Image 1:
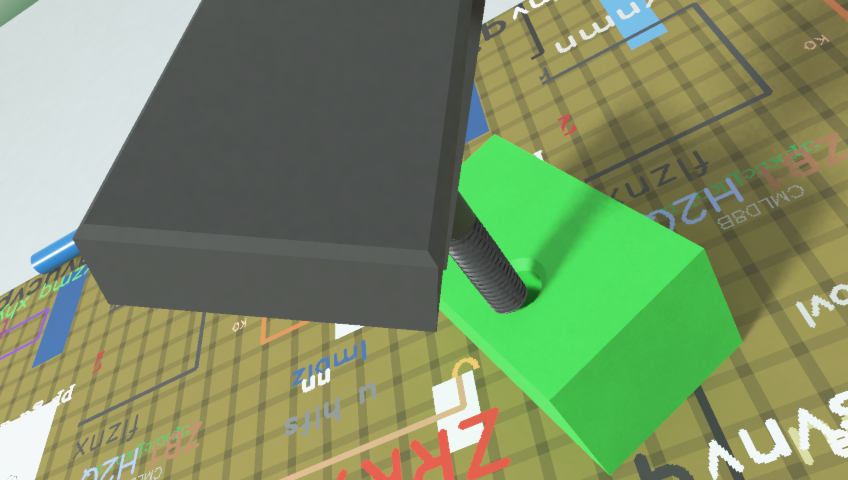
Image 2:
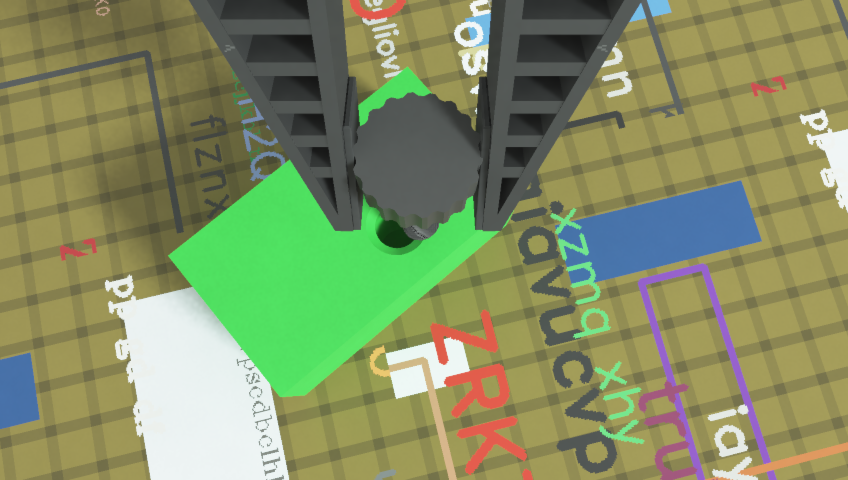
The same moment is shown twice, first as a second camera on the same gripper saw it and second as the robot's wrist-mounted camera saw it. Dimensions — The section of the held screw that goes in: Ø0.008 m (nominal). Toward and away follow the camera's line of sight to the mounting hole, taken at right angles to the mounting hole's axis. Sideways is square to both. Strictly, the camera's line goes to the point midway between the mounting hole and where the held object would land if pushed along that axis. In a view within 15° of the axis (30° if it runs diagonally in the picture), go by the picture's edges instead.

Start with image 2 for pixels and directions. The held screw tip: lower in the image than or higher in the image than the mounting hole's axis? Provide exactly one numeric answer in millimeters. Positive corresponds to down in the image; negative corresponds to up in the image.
0
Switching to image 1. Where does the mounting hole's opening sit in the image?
[515, 284]
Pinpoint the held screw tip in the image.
[509, 297]
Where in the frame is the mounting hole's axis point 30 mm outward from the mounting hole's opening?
[444, 185]
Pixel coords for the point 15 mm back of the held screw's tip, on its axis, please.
[474, 250]
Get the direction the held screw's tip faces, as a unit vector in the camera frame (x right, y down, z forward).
[0.49, 0.61, 0.63]
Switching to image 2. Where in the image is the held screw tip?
[420, 222]
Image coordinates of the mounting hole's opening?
[396, 224]
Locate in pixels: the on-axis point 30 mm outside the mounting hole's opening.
[390, 186]
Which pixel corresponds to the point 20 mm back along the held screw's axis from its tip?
[419, 198]
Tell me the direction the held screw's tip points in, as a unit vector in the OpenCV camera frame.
[0.00, 0.19, 0.98]
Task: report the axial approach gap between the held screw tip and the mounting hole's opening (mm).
3
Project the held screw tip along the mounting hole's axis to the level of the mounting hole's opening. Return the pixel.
[420, 224]
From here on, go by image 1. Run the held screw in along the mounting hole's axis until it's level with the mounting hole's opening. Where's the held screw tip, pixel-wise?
[514, 305]
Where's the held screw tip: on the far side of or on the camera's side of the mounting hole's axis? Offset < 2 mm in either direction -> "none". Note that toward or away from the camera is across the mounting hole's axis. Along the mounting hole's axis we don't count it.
camera's side
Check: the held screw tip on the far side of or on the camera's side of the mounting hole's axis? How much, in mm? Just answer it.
4 mm to the camera's side
